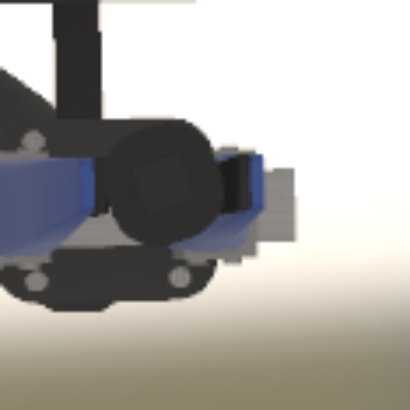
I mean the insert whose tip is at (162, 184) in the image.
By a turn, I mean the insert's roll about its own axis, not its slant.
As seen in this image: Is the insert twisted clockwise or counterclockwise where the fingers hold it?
counterclockwise
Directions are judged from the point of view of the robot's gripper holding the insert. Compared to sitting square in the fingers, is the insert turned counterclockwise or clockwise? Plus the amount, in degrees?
clockwise, 18°
